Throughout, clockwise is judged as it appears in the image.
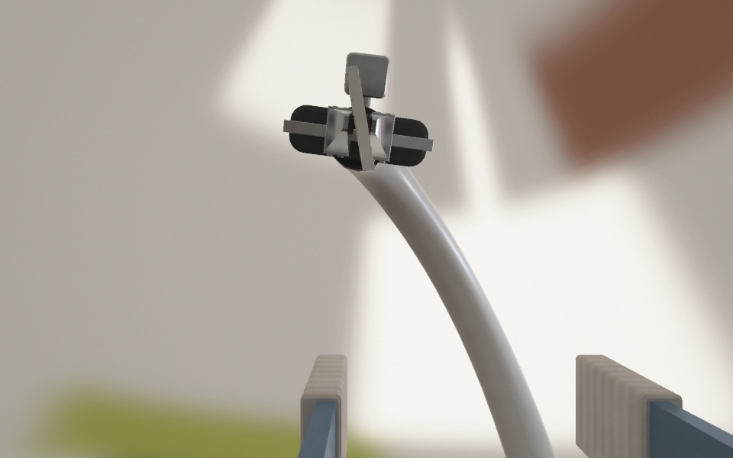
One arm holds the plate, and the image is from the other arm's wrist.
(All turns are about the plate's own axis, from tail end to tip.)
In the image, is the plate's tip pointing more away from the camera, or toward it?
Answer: toward

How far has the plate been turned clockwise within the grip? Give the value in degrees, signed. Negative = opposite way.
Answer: -17

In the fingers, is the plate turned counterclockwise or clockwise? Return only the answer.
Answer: counterclockwise
